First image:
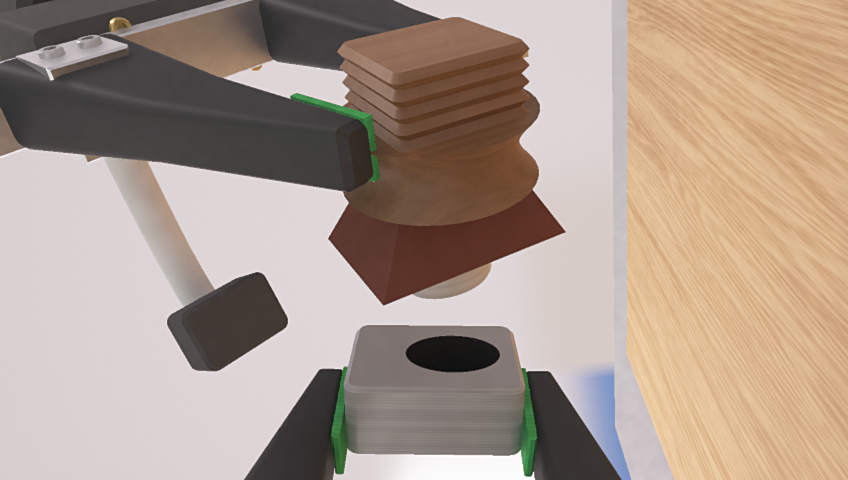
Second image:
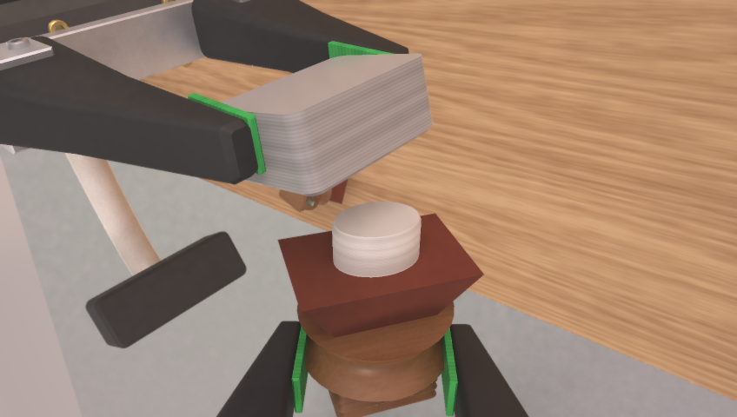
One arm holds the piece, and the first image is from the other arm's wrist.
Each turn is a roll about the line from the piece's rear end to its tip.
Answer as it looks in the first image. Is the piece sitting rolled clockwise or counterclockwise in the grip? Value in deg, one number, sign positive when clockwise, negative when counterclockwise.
19

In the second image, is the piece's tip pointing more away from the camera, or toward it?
toward
